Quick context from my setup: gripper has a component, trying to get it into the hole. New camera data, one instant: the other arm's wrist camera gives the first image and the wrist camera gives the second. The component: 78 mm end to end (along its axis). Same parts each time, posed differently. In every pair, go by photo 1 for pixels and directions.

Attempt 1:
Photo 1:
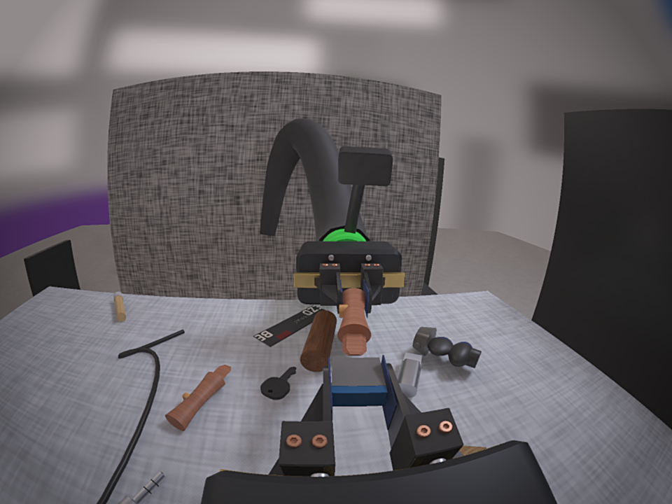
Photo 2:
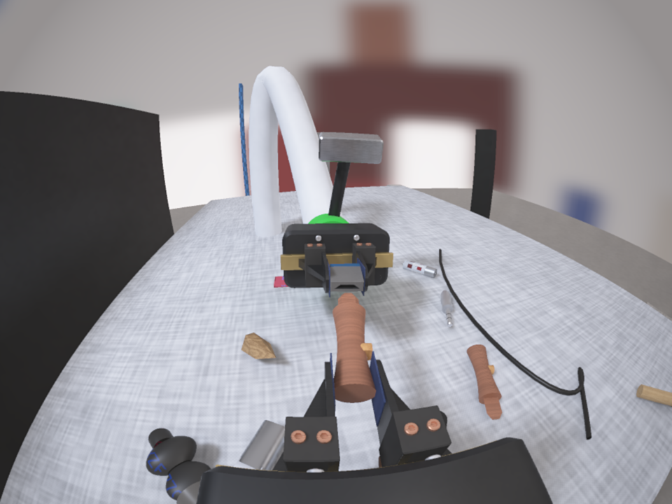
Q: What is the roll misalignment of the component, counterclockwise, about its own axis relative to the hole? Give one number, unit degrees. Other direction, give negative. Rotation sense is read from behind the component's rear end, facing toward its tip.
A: -1
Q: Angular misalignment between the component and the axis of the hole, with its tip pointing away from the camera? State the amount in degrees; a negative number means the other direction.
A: 0
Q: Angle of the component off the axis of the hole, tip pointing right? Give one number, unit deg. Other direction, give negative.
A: -3
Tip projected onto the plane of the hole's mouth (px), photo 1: (355, 364)

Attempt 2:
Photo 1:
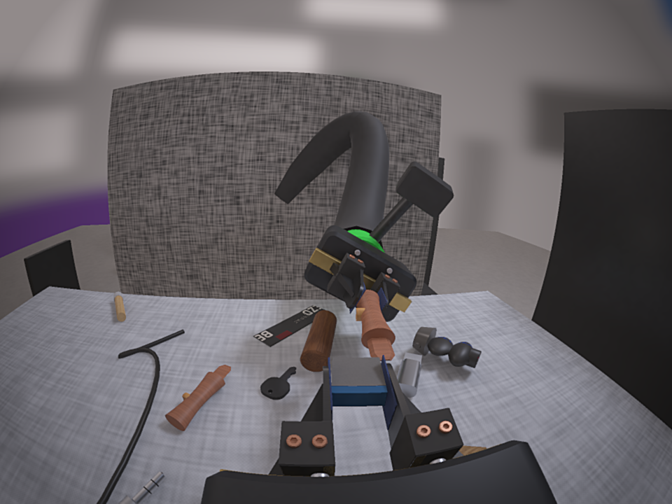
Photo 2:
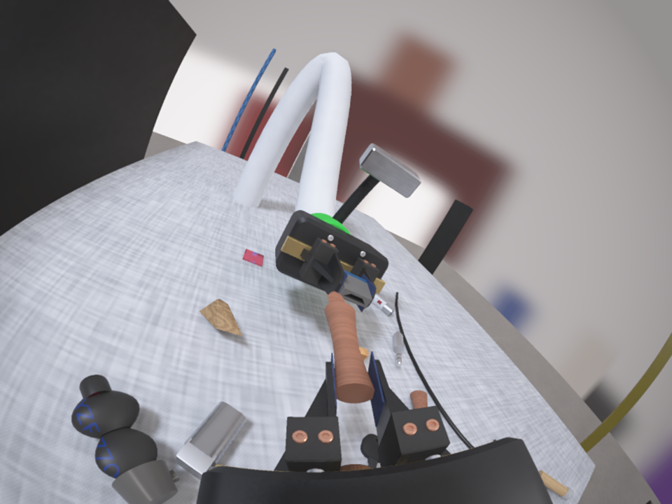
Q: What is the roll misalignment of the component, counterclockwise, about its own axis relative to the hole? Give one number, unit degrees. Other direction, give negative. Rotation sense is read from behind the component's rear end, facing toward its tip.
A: -1
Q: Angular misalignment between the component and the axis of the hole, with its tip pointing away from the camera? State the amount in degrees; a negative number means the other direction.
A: 1
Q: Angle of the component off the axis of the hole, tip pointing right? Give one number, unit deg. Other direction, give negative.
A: 1
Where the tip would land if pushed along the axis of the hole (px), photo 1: (385, 364)

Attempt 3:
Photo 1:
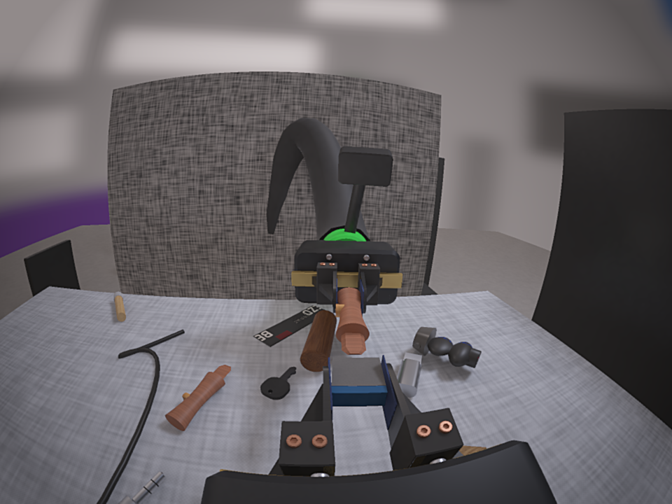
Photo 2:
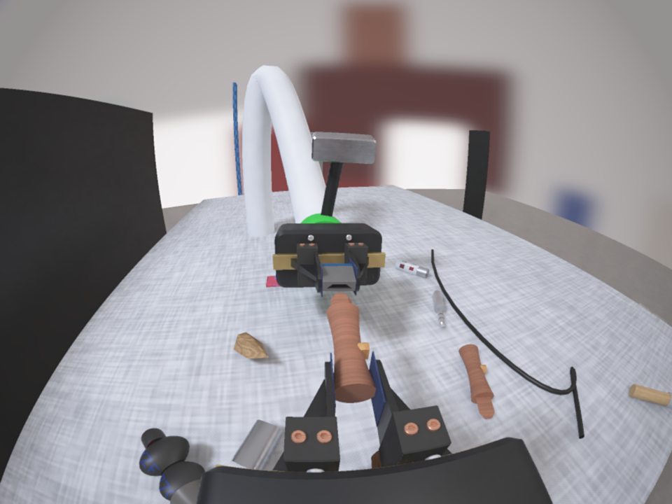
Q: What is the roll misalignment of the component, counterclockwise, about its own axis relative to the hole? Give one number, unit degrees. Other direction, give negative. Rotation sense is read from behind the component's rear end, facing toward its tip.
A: 0
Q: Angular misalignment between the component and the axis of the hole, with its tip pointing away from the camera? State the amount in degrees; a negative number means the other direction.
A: 0
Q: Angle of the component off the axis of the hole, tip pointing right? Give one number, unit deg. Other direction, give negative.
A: 0
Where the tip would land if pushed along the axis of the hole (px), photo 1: (355, 363)

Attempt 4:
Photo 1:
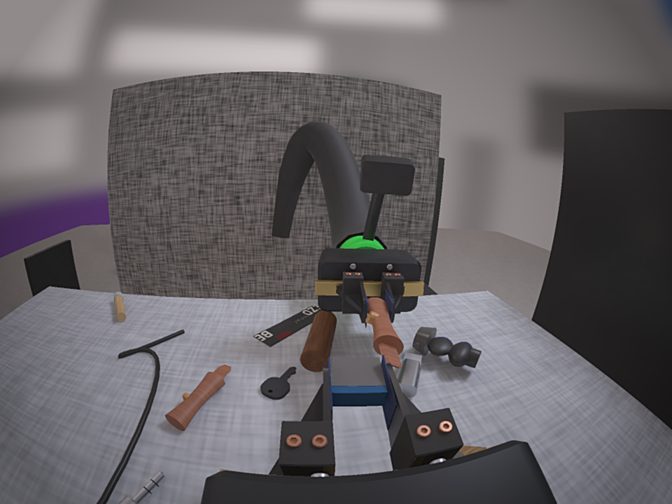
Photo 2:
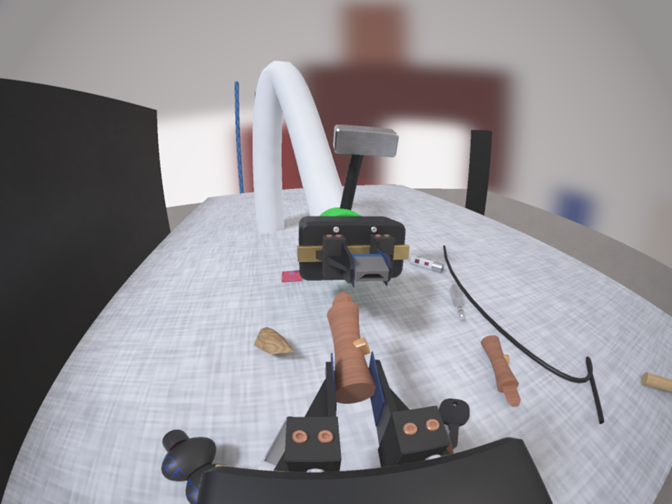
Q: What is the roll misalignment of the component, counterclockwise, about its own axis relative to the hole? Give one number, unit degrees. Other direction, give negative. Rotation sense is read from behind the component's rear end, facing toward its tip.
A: 25
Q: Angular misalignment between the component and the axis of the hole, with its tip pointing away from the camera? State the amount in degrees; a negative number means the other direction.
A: 0
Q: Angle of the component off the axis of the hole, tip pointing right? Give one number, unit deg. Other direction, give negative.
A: 0
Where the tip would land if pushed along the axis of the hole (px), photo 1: (397, 375)
